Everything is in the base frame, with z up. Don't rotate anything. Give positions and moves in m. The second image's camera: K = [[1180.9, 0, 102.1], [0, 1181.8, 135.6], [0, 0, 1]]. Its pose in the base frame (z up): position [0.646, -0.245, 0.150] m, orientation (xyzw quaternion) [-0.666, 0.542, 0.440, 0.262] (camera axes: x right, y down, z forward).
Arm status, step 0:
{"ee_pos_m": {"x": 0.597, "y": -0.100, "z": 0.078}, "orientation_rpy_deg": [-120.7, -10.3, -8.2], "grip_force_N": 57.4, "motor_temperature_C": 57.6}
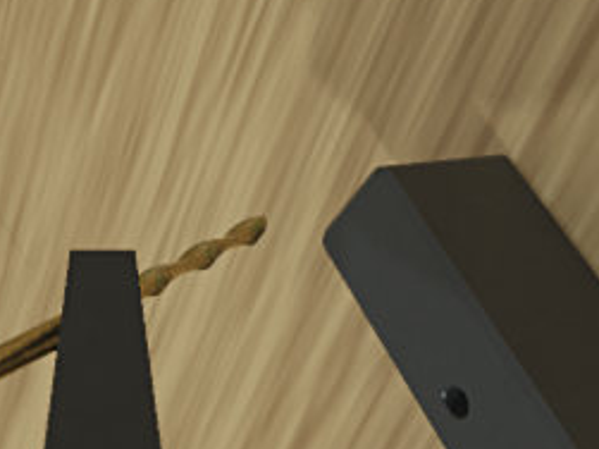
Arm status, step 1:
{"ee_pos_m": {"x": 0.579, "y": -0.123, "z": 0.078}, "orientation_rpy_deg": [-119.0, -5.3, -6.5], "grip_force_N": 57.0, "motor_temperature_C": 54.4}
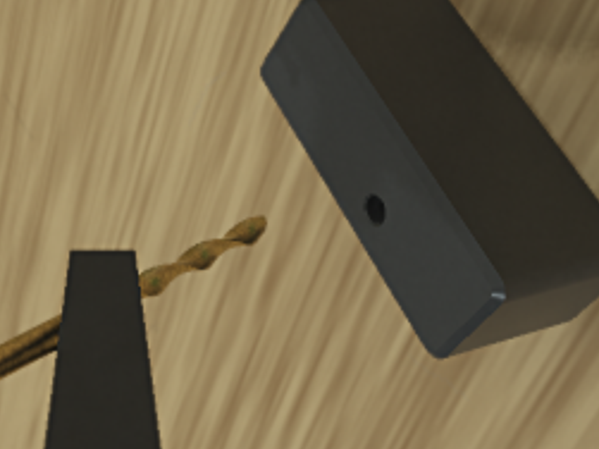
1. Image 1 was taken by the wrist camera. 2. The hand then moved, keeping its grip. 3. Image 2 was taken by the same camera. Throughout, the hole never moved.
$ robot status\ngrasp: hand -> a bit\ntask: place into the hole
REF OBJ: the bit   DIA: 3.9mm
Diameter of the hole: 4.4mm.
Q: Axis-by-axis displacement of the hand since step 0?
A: {"x": -0.018, "y": -0.023, "z": 0.000}

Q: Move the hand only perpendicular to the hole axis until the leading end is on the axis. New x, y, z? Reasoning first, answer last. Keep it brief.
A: Now at {"x": 0.579, "y": -0.123, "z": 0.078}
Move by {"x": -0.001, "y": -0.001, "z": 0.000}
x: 0.579 - 0.001 = 0.578
y: -0.123 - 0.001 = -0.124
z: 0.078 + 0.000 = 0.078
So: {"x": 0.578, "y": -0.124, "z": 0.078}

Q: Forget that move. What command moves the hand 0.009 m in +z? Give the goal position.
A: {"x": 0.579, "y": -0.123, "z": 0.087}
